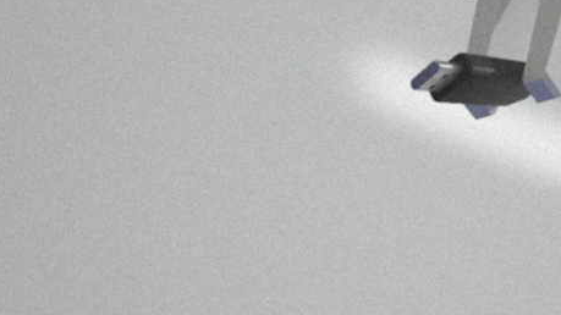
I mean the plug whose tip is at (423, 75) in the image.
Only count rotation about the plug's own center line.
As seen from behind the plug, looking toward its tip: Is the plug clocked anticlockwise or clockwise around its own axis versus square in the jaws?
Clockwise

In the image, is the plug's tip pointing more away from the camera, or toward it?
Toward
